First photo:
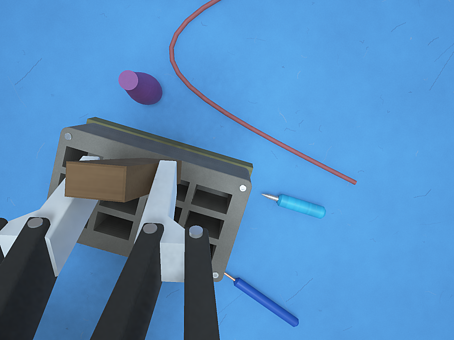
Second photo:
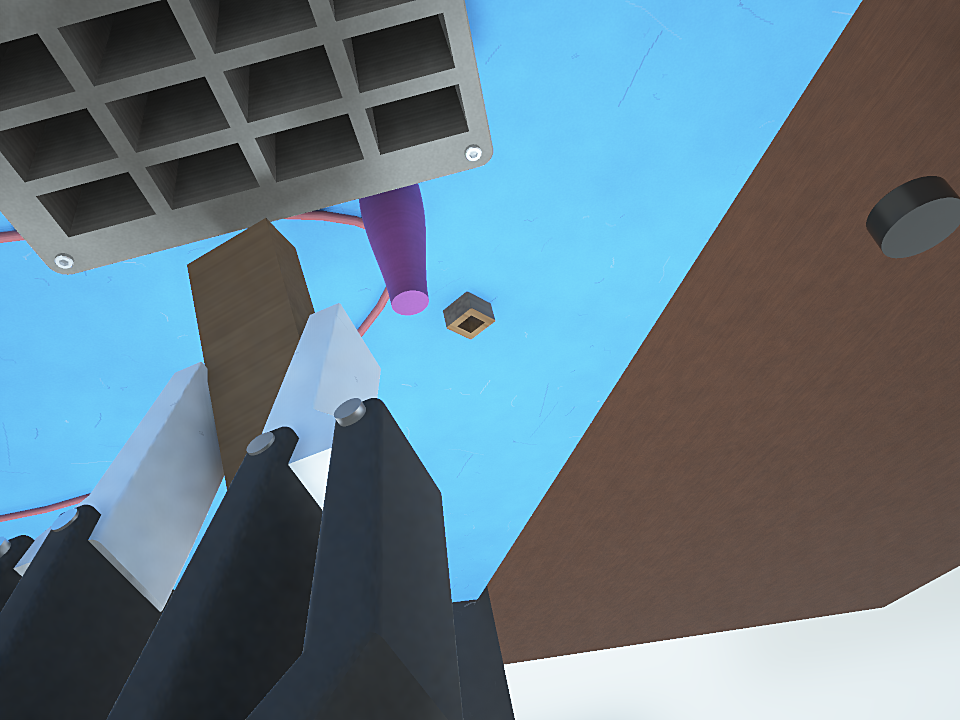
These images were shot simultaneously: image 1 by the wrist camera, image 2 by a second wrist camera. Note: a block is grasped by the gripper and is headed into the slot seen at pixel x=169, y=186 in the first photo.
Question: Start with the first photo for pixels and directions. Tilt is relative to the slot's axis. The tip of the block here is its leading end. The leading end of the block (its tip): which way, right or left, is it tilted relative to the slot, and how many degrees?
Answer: Right, 7°
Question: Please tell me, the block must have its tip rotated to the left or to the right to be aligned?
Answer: To the left.
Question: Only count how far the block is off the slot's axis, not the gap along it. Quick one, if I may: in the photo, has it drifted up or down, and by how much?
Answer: Up, 14 mm
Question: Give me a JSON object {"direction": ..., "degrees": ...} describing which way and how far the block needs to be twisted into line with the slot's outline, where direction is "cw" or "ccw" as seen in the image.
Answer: {"direction": "cw", "degrees": 13}
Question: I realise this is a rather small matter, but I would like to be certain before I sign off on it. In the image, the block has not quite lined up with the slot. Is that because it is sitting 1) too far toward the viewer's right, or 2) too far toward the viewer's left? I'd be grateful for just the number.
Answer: 2
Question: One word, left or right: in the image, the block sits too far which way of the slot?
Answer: left
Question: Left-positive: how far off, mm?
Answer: 1 mm
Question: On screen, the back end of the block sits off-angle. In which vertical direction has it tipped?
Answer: Up
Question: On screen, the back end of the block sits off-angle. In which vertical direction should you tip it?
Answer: Down
